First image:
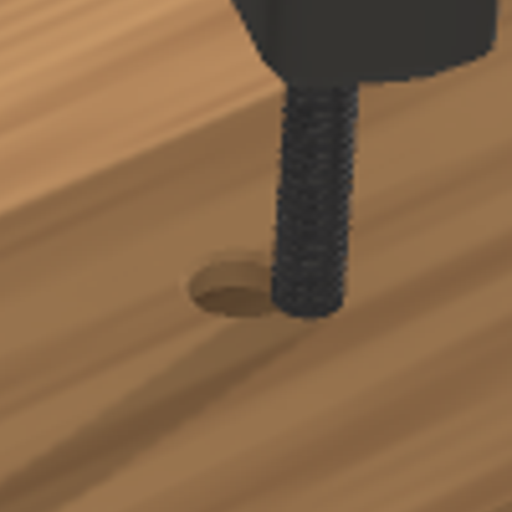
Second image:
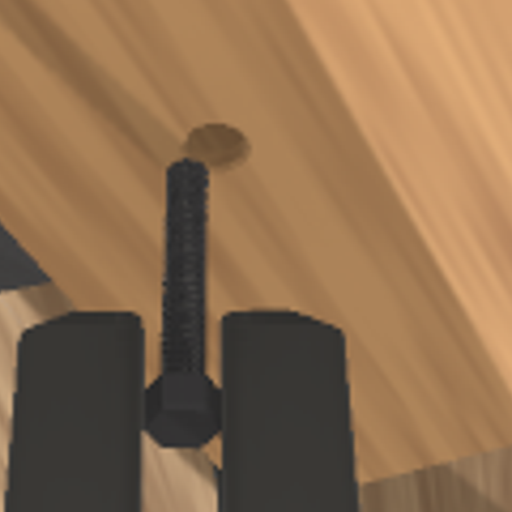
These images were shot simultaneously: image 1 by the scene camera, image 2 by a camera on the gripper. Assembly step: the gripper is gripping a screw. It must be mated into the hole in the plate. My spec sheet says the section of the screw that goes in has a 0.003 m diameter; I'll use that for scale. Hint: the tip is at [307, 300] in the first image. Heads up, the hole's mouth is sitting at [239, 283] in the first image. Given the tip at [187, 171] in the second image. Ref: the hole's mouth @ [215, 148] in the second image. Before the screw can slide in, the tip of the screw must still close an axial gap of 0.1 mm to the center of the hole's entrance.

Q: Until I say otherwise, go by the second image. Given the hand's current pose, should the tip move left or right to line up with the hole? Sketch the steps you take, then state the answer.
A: Tip at [187, 171], hole at [215, 148]
Gap along the axis ≈ 0.1 mm
Pushed straight in, it lands at [187, 170]
Its miss has a component of 27.7 px left
Scale that way ≈ 14.4 px/mm
Offset = 27.7 / 14.4 = 1.9 mm
Answer: Right

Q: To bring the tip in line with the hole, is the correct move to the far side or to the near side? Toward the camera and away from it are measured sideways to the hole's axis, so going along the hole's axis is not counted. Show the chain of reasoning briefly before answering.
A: The second image: tip at [187, 171], hole at [215, 148]
The first image: tip at [307, 300], hole at [239, 283]
Let g be the gap along the axis, d the offset away from the second image's camera, and s the offset to the right in the second image
s ≈ -1.9 mm
In the second image it looks 1.6 mm out along the axis: 0.72 g + 0.7 d + 0.01 s = 1.6
In the first image it looks 2.7 mm across the axis (right is positive): 0.96 d - 0.29 s = 2.7
Solving: g = 0.1 mm, d = 2.2 mm
Answer: Near side

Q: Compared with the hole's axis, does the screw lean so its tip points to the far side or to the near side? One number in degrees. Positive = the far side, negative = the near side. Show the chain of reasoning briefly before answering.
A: Tip at [187, 171]
20 mm back along its center line: [182, 410]
If it were straight, that would be at [182, 410]
The difference has a component of 0.0 px to the near side
At about 9.47 px/mm, that's 0.0 / 9.47 = 0.0 mm
Its tail end leans asin(0.0 / 20) = 0° that way
Answer: 0
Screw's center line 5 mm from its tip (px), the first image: [314, 197]
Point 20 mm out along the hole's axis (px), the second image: [214, 387]
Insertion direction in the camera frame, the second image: [-0.01, -0.71, 0.70]
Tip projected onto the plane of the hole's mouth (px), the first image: [306, 303]
